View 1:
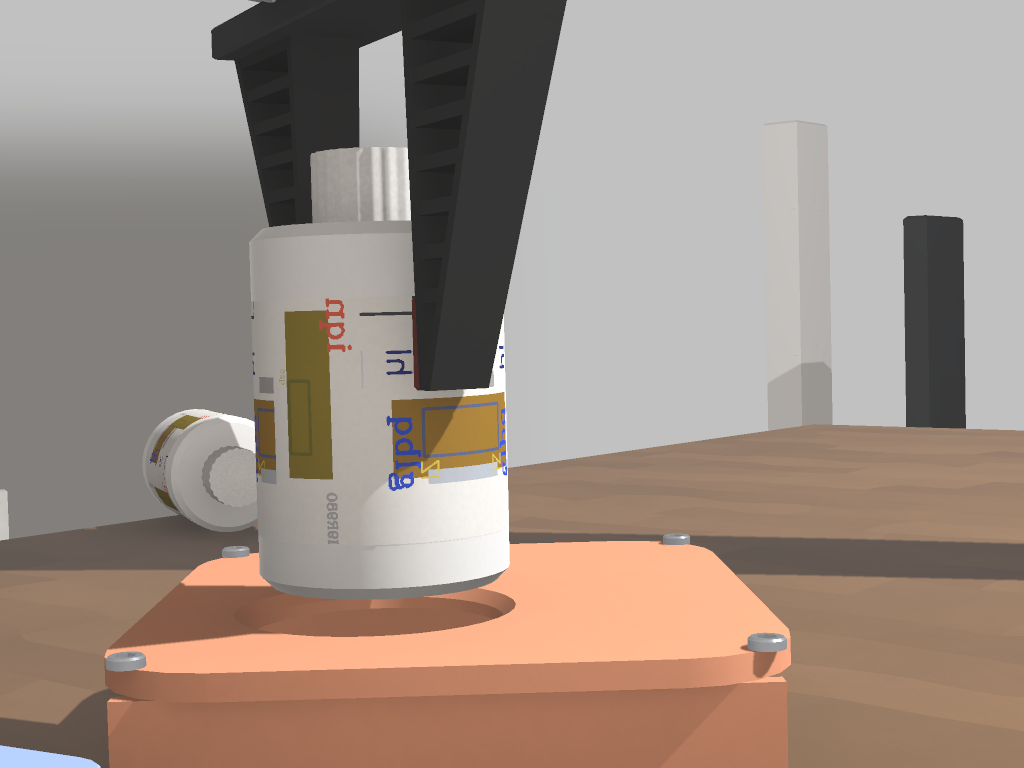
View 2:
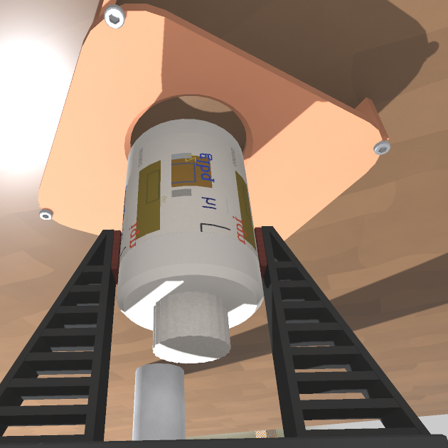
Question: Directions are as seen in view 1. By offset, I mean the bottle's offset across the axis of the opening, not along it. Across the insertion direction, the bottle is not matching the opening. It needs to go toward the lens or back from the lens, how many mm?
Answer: Back from the lens, 1 mm.
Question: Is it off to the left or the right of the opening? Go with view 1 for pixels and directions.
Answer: right
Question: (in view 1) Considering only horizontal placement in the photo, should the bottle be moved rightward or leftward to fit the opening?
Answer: It should be moved leftward.
